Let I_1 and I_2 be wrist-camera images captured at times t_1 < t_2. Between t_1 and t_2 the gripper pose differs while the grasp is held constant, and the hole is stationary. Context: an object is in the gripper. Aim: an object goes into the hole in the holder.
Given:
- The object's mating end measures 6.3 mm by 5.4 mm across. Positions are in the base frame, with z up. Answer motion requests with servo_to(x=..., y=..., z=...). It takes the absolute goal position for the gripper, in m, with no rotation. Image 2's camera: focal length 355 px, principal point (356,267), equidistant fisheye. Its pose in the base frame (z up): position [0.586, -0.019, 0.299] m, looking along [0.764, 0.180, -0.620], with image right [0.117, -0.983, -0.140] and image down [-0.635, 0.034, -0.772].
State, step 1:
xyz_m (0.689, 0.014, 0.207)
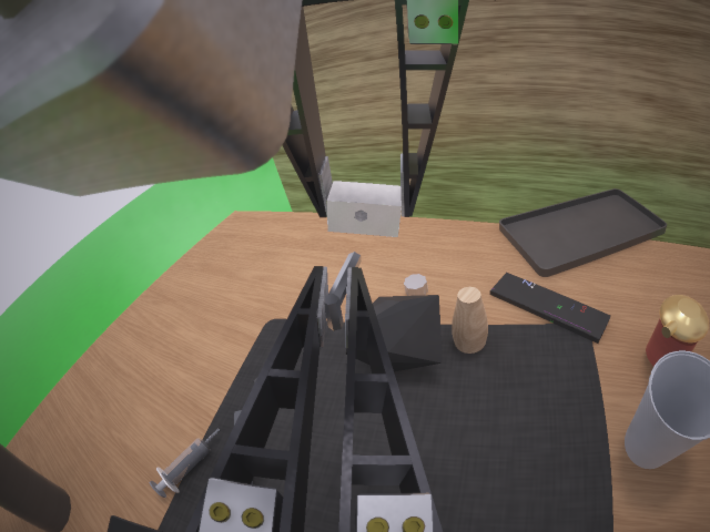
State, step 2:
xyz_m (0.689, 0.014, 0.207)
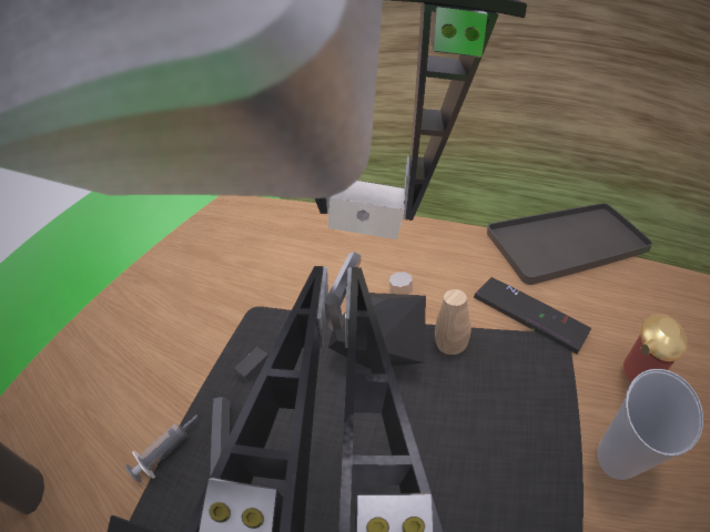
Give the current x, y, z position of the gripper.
(0.689, 0.014, 0.207)

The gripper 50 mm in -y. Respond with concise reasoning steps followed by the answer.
Now at (0.689, 0.014, 0.207)
Move by (0.000, -0.050, 0.000)
x: 0.689 + 0.000 = 0.689
y: 0.014 - 0.050 = -0.036
z: 0.207 + 0.000 = 0.207
Answer: servo_to(x=0.689, y=-0.036, z=0.207)
